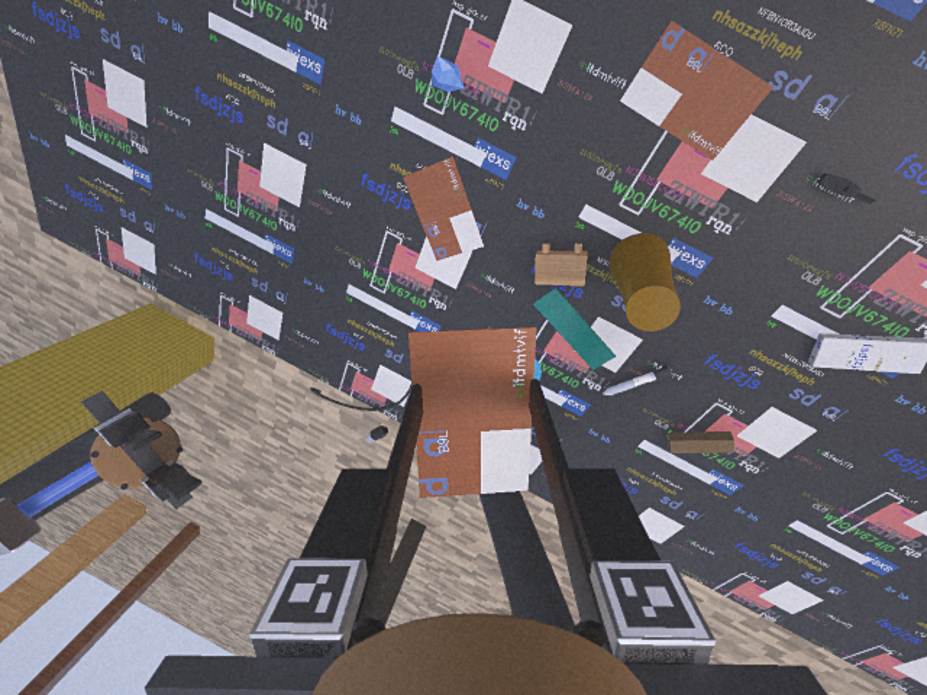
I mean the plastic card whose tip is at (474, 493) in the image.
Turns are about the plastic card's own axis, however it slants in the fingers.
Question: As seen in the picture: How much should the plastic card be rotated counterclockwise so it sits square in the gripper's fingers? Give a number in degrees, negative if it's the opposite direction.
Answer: -6
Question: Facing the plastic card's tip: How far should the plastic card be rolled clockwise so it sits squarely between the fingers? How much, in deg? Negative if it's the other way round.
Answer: -6
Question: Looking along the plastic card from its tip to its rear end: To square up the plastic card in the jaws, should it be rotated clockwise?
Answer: No
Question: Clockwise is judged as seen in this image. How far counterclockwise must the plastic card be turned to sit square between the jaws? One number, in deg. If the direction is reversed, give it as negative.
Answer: -6
